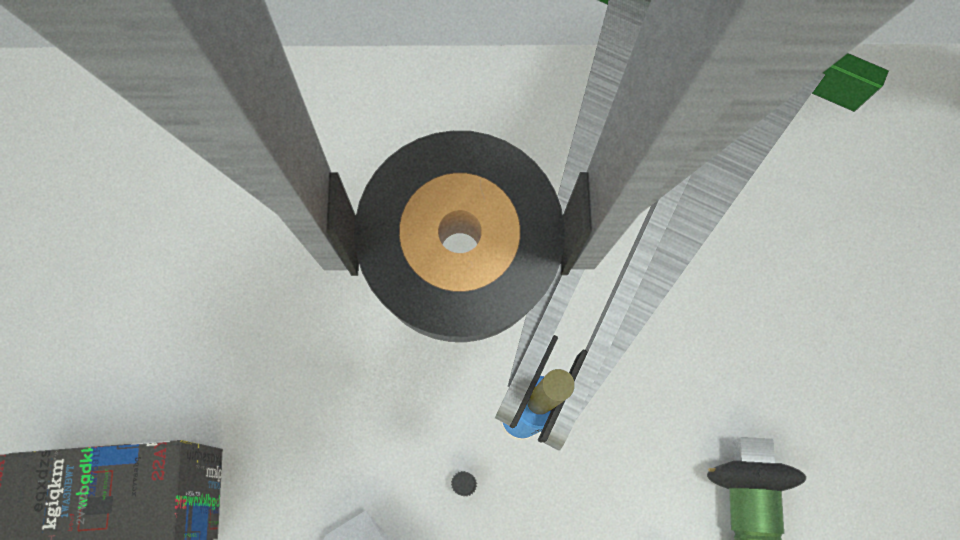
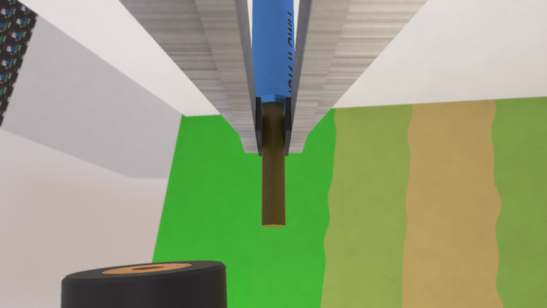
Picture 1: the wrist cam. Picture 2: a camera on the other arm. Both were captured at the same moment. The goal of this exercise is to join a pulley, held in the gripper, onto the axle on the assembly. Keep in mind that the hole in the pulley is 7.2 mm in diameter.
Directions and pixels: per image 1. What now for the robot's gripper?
Swing the pulley's back end 7.4° toward the top of the picture, pivoting on its leading end. Move the pulley 19.7 mm right and 23.9 mm toward the bottom of the picture. Then slide it straight on.

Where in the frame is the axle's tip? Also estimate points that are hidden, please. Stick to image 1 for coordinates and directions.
(558, 384)

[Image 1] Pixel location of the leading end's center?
(460, 251)

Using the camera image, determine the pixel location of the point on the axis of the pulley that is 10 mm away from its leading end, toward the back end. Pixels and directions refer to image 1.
(459, 241)

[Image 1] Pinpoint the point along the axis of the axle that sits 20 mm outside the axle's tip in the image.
(574, 370)

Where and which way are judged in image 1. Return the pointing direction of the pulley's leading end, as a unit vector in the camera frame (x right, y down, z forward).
[-0.03, 0.14, 0.99]

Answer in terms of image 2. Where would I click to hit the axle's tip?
(273, 226)

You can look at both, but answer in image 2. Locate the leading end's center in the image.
(148, 268)

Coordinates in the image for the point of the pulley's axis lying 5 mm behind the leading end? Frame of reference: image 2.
(148, 291)

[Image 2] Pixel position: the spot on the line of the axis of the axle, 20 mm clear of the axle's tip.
(273, 306)

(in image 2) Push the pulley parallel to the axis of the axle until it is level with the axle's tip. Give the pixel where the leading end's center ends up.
(152, 219)

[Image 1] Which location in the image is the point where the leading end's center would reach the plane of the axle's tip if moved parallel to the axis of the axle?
(460, 267)
